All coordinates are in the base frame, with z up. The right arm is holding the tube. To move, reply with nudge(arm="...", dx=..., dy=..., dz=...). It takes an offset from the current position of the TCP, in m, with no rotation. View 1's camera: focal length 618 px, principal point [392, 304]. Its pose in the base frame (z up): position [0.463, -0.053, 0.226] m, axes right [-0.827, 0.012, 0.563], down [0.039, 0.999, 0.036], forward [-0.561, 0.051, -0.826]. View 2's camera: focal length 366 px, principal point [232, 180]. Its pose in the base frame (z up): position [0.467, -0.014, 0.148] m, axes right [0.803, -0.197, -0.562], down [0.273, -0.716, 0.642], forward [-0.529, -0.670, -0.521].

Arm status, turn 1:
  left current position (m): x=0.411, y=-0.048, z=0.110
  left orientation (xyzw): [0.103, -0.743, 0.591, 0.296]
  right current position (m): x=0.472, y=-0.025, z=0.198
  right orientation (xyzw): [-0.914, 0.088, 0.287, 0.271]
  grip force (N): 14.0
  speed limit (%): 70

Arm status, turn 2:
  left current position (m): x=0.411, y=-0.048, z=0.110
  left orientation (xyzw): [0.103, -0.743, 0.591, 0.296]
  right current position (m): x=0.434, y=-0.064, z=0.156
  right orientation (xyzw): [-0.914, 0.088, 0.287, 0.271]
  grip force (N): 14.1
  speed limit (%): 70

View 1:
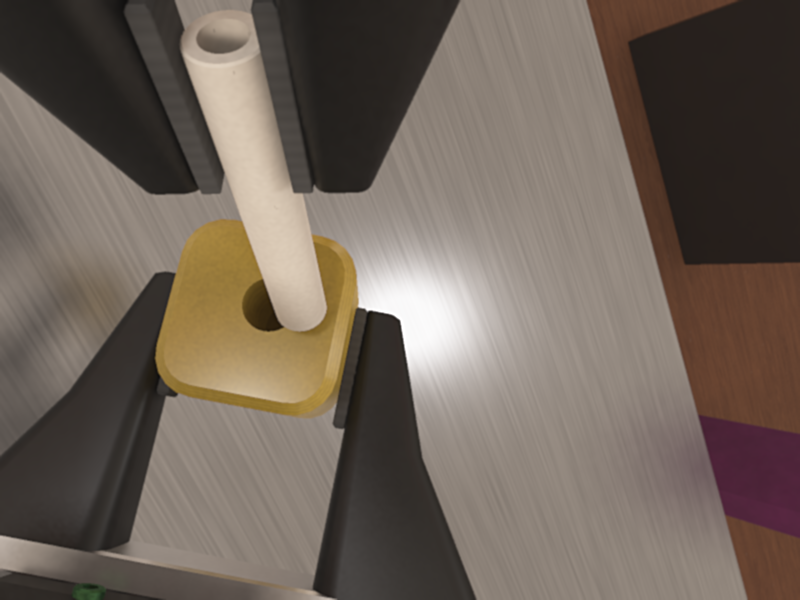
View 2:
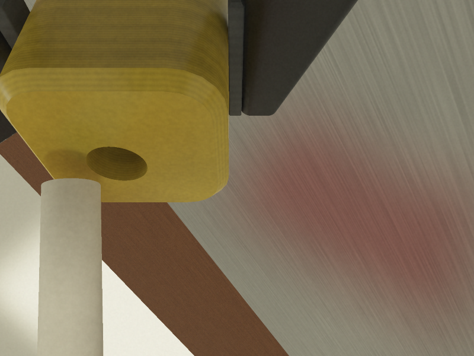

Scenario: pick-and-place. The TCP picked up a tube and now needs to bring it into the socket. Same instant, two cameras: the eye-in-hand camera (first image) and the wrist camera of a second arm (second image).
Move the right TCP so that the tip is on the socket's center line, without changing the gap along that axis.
nudge(arm="right", dx=0.005, dy=-0.002, dz=-0.003)
